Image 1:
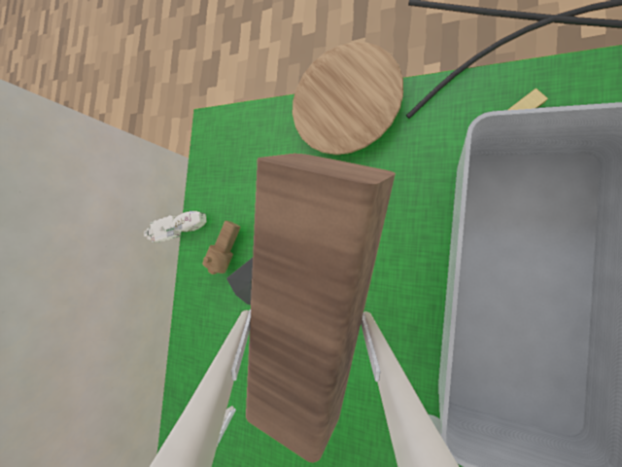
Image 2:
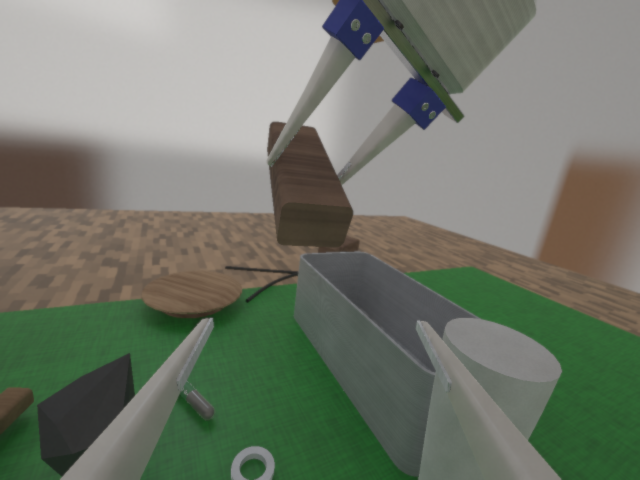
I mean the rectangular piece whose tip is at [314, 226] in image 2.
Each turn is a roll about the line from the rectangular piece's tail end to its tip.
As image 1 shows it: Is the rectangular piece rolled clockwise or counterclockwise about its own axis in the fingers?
Clockwise
